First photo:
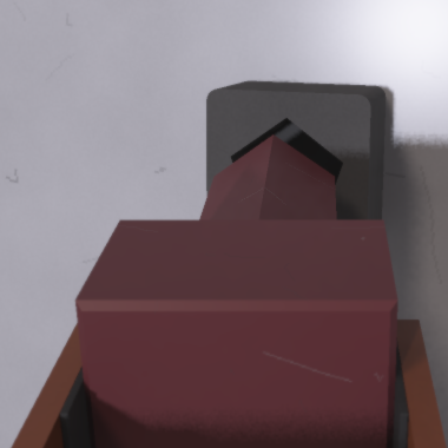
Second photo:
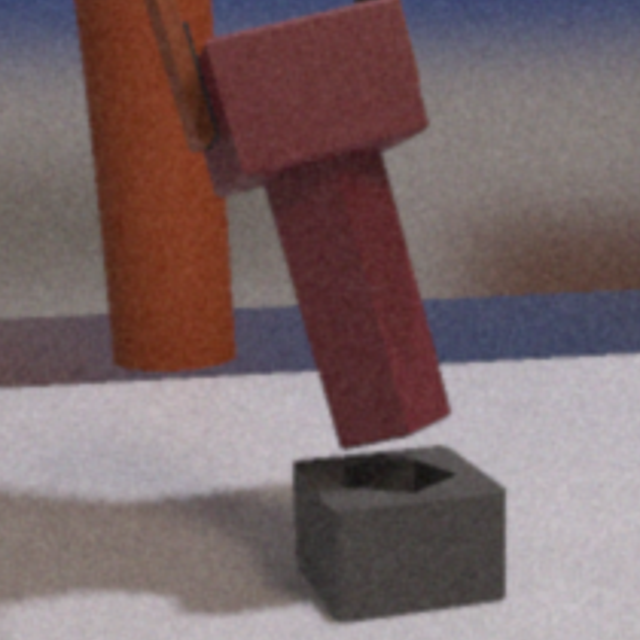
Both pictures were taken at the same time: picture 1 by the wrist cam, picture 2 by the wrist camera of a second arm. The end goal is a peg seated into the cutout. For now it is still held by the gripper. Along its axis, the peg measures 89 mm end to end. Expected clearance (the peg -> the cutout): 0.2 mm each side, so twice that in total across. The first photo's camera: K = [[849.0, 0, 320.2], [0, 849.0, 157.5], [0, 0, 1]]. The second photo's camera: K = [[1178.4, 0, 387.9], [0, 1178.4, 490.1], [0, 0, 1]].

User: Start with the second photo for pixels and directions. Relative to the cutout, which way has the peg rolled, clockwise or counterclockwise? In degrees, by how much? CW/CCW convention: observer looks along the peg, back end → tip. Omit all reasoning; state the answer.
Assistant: 0 degrees
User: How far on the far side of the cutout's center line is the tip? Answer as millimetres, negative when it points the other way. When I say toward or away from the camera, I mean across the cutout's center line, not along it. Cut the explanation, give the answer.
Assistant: 1.6
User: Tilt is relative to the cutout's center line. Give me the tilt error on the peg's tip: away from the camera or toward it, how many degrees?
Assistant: Toward the camera, 5°
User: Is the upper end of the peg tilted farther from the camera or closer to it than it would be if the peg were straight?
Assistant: farther
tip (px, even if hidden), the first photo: (274, 193)
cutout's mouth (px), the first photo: (285, 178)
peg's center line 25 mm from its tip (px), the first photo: (268, 238)
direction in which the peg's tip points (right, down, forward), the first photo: [0.00, -0.33, 0.94]
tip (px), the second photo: (391, 432)
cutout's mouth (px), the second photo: (394, 475)
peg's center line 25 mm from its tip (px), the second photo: (362, 326)
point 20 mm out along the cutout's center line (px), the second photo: (393, 390)
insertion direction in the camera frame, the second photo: [0.02, 0.95, 0.30]
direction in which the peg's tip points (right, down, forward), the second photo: [0.27, 0.94, 0.21]
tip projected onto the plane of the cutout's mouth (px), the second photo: (392, 473)
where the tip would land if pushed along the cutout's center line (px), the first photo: (285, 184)
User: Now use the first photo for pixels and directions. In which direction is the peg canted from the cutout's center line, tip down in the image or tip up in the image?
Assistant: up
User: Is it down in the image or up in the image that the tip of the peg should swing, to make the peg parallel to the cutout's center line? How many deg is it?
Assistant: 10 degrees down
